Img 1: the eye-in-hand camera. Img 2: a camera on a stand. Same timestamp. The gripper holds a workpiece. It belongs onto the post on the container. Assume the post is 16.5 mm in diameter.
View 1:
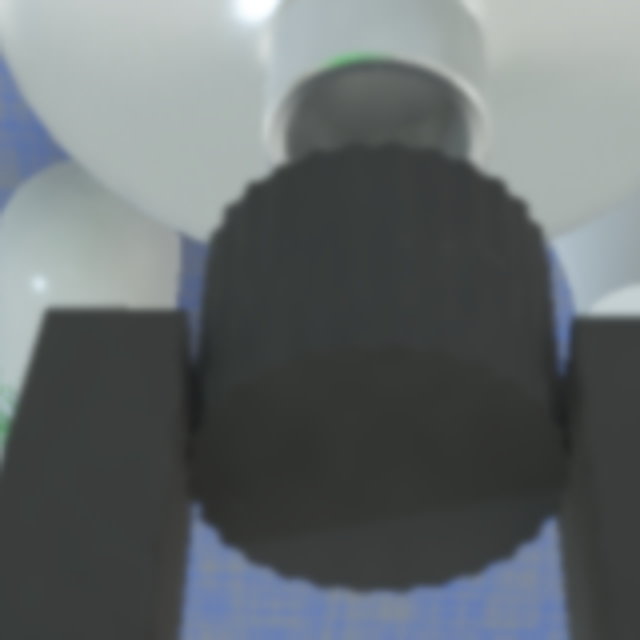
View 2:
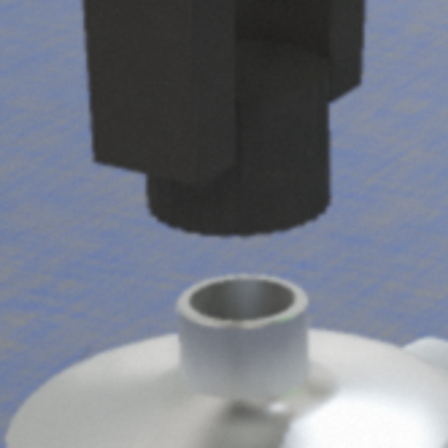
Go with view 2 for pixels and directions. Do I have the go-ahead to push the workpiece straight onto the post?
Yes. It's lined up and straight, so slide it straight on.
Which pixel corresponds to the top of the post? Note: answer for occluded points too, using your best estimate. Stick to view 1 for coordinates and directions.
[377, 144]
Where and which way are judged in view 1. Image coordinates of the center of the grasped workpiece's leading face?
[378, 272]
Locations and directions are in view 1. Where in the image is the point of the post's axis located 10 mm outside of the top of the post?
[377, 241]
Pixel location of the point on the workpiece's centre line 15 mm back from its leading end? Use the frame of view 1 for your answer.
[378, 449]
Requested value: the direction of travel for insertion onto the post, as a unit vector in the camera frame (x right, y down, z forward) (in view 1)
[-0.02, -0.63, 0.77]
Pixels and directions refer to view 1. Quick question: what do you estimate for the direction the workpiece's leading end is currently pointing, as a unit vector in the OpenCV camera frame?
[-0.02, -0.63, 0.77]
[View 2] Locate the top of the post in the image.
[242, 299]
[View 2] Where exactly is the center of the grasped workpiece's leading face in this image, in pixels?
[239, 202]
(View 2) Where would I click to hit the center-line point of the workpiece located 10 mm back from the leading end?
[236, 125]
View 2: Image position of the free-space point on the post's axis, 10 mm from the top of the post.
[239, 225]
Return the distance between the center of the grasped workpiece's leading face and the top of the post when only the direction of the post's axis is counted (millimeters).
13 mm
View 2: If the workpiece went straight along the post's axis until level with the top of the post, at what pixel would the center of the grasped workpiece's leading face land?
[242, 299]
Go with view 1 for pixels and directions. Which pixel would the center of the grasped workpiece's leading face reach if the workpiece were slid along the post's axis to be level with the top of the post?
[378, 143]
